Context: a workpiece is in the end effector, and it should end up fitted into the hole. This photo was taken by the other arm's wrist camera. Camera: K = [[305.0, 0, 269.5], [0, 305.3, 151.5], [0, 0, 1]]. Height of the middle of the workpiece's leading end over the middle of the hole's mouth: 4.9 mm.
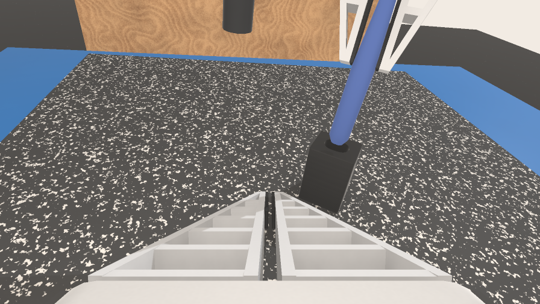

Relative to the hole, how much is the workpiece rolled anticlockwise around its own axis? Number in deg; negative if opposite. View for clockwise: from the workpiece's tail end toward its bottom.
+1
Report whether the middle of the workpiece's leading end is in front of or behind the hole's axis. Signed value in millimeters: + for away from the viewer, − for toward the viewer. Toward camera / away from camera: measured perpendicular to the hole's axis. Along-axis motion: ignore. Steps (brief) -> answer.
Bottom at [336, 142], hole at [336, 145]
Gap along the axis ≈ 4.9 mm
Pushed straight in, it lands at [334, 149]
Its miss has a component of 4.6 px toward the viewer
Scale that way ≈ 0.97 px/mm
Offset = 4.6 / 0.97 = 4.7 mm
Final answer: -4.7
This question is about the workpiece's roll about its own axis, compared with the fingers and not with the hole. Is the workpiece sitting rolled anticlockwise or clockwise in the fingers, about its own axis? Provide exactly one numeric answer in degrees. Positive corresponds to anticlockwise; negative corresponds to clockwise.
-2
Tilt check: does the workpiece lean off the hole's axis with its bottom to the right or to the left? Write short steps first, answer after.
Bottom at [336, 142]
50 mm back along its center line: [369, 49]
If it were straight, that would be at [363, 48]
The difference has a component of 6.6 px to the right
At about 2.33 px/mm, that's 6.6 / 2.33 = 2.8 mm
Its tail end leans asin(2.8 / 50) = 3° that way, so its bottom points to the left
Final answer: left
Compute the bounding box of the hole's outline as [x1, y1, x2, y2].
[324, 139, 349, 152]
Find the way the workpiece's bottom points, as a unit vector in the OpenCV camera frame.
[-0.16, 0.80, 0.58]
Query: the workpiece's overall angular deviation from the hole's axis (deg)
3
